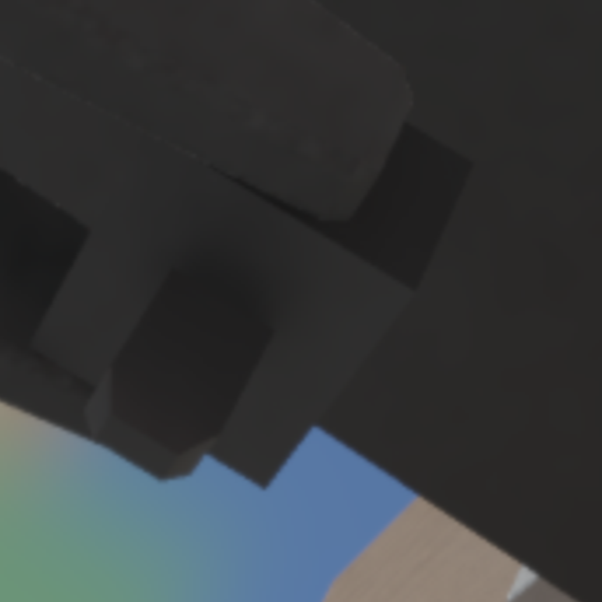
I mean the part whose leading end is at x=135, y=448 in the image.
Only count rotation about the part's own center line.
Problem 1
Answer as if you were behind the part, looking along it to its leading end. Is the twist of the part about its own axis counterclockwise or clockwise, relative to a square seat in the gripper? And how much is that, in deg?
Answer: 0°
